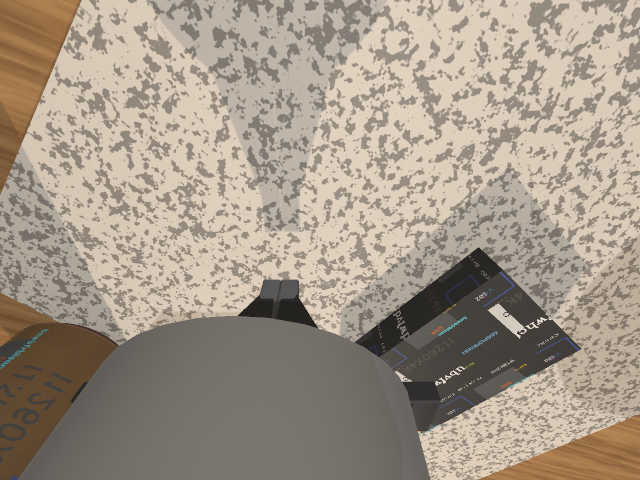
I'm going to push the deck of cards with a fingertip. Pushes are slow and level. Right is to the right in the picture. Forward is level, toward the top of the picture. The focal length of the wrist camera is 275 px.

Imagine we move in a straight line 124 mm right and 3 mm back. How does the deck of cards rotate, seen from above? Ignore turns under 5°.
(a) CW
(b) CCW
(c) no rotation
a

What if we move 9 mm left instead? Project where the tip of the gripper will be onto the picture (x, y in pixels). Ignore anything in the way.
[261, 286]

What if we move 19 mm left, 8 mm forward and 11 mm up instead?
[228, 286]
